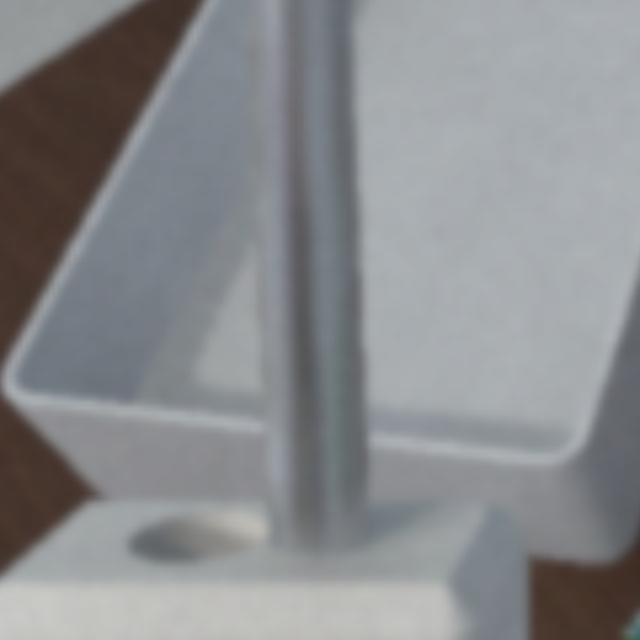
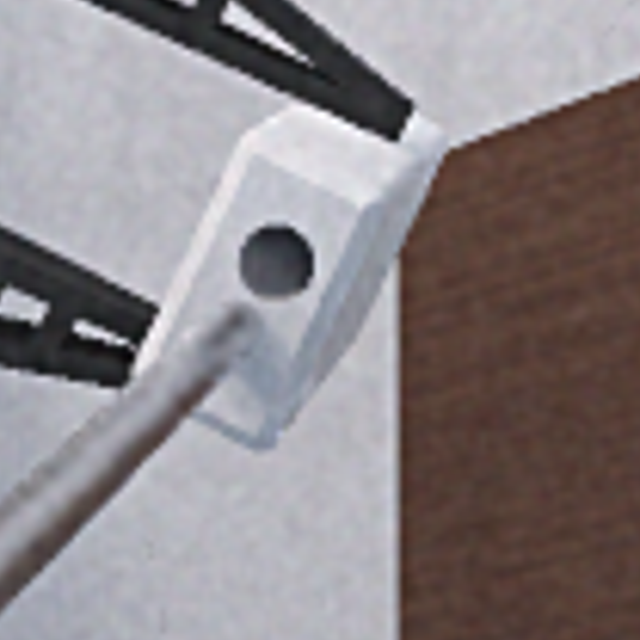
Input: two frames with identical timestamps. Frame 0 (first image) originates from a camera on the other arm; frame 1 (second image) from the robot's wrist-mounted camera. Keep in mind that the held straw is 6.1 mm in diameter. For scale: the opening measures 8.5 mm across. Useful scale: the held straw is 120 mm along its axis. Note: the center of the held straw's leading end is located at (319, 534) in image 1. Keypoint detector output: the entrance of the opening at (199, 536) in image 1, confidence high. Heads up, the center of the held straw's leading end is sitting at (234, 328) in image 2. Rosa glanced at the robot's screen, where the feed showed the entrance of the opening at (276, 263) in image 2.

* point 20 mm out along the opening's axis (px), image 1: (185, 228)
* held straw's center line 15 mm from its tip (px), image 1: (311, 302)
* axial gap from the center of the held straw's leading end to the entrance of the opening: 0.5 mm
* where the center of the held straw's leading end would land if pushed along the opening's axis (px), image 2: (235, 327)
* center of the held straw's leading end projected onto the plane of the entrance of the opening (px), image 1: (320, 542)
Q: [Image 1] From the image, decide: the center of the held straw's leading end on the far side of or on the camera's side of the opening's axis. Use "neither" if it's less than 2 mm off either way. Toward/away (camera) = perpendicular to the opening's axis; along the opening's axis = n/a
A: camera's side
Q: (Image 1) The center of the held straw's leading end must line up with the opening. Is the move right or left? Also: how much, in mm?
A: 7.2 mm left
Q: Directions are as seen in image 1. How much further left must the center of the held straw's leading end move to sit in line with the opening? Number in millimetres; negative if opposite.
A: 7.2
